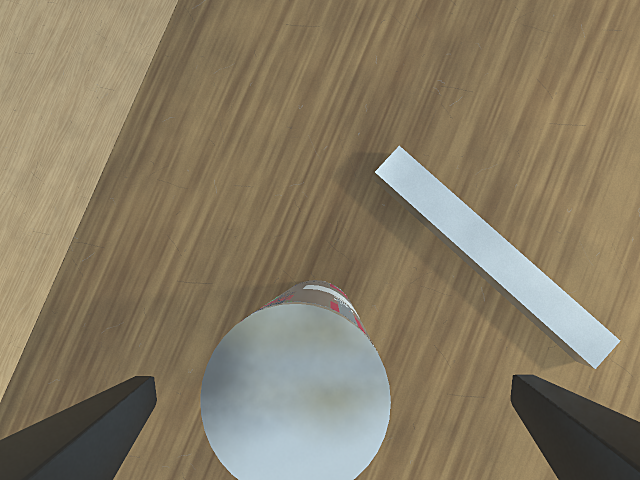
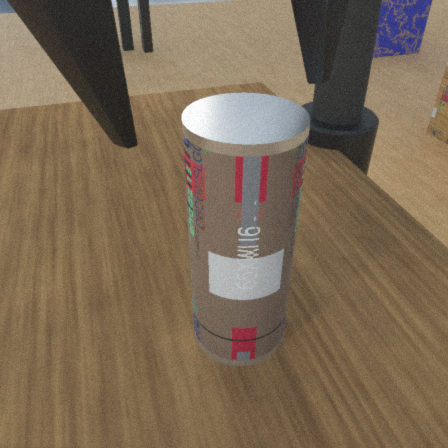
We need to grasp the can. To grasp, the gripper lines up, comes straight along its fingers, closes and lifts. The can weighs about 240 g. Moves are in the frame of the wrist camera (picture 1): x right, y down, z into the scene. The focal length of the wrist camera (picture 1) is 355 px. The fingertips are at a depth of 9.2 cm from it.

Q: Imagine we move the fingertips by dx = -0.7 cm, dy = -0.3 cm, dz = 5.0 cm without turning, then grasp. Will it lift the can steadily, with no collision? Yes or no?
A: Yes

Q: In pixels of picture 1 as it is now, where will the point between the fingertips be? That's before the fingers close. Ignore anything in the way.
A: (310, 328)

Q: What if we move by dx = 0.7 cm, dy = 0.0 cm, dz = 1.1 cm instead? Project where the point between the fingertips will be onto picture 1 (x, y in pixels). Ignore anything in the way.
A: (354, 372)

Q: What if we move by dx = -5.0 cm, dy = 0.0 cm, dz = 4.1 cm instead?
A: (193, 342)

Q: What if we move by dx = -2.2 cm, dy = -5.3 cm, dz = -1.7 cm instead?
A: (231, 169)

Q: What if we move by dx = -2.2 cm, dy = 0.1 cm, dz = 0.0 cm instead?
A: (245, 393)

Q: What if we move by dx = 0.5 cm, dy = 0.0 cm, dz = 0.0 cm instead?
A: (350, 388)

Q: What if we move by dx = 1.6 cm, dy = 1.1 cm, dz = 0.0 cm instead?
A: (394, 430)

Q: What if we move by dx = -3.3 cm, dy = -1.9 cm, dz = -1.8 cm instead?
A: (173, 332)
